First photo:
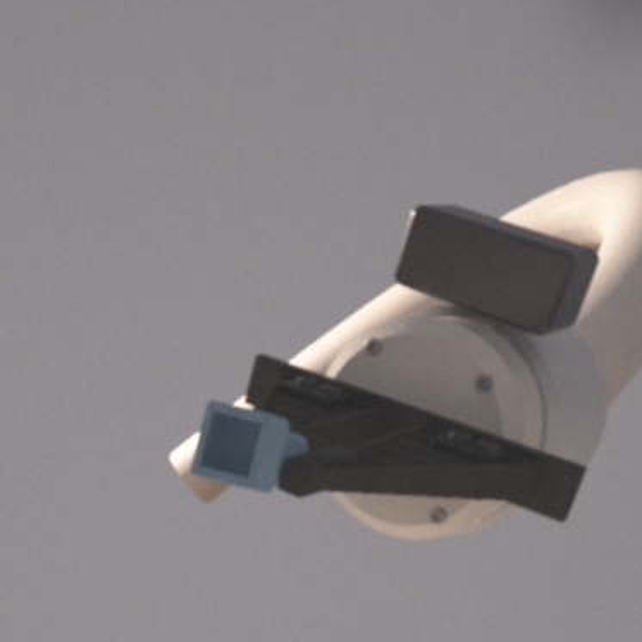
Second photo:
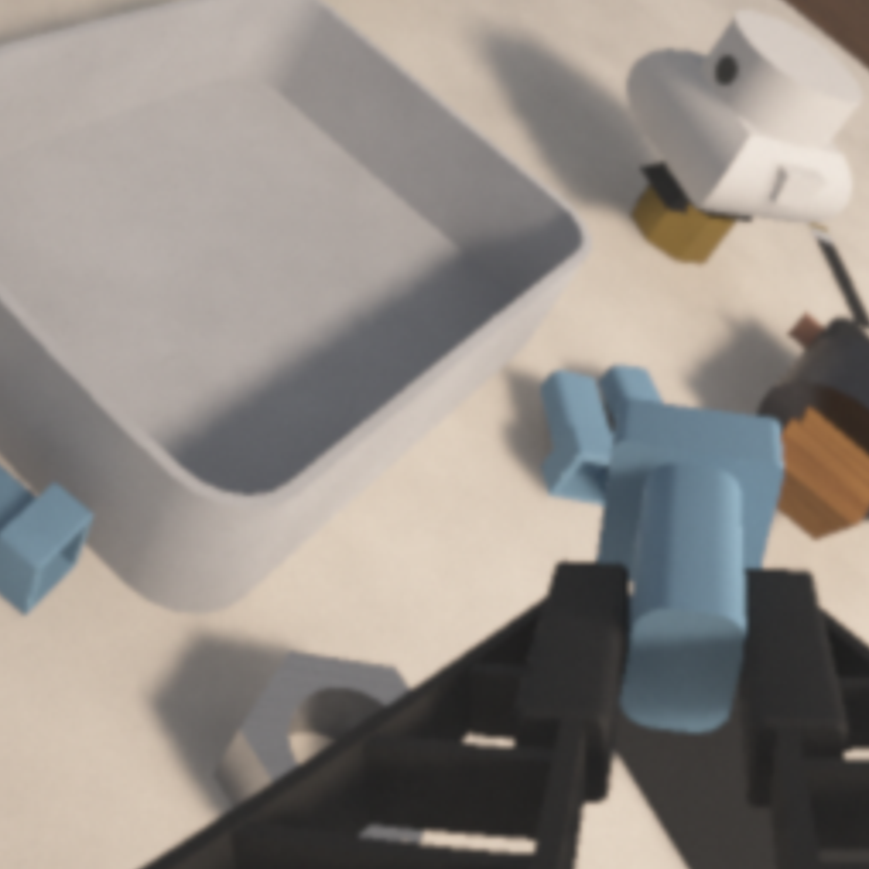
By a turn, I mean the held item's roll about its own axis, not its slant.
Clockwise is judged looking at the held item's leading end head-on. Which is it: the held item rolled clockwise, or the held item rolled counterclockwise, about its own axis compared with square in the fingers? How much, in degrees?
counterclockwise, 7°

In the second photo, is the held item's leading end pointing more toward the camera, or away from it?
away
